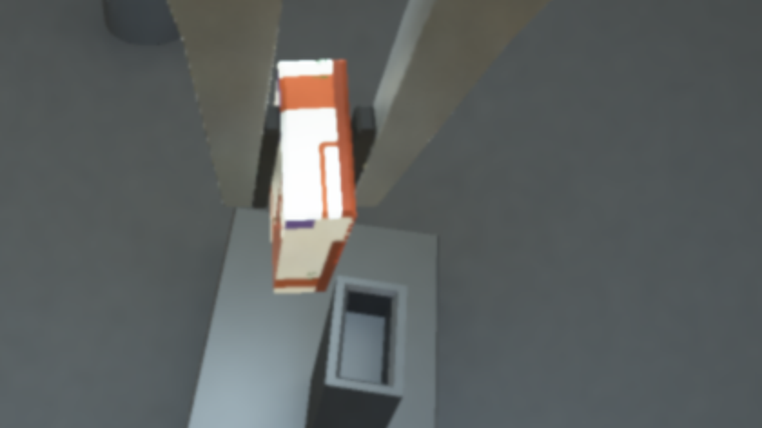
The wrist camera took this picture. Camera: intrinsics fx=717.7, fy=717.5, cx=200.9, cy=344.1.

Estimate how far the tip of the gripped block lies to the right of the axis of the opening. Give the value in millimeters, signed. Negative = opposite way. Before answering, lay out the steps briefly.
Bottom at [296, 232], opening at [368, 332]
Gap along the axis ≈ 32.5 mm
Pushed straight in, it lands at [278, 339]
Its miss has a component of 84.9 px left
Scale that way ≈ 4.91 px/mm
Offset = 84.9 / 4.91 = 17.3 mm
Answer: -17.3
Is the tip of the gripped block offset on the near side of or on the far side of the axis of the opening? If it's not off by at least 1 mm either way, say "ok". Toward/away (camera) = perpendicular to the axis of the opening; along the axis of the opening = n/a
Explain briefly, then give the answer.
Bottom at [296, 232], opening at [368, 332]
Gap along the axis ≈ 32.5 mm
Pushed straight in, it lands at [278, 339]
Its miss has a component of 28.3 px to the near side
Scale that way ≈ 3.98 px/mm
Offset = 28.3 / 3.98 = 7.1 mm
Answer: near side
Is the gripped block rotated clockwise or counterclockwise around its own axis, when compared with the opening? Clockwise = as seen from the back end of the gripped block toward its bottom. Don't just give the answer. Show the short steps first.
Across its bottom, its midline runs from [275, 233] to [318, 232]
Matched to the opening, that would run from [275, 229] to [317, 235]
So it's rolled about 11° counterclockwise
Answer: counterclockwise
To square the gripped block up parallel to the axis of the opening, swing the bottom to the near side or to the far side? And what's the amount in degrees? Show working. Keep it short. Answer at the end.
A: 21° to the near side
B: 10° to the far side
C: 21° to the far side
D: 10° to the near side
Bottom at [296, 232]
30 mm back along its center line: [314, 146]
If it were straight, that would be at [322, 80]
The difference has a component of 54.6 px to the near side
At about 5.14 px/mm, that's 54.6 / 5.14 = 10.6 mm
Its back end leans asin(10.6 / 30) = 21° that way, so its bottom points to the far side
Answer: A
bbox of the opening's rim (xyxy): [340, 287, 393, 382]
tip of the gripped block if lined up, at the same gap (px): [406, 225]
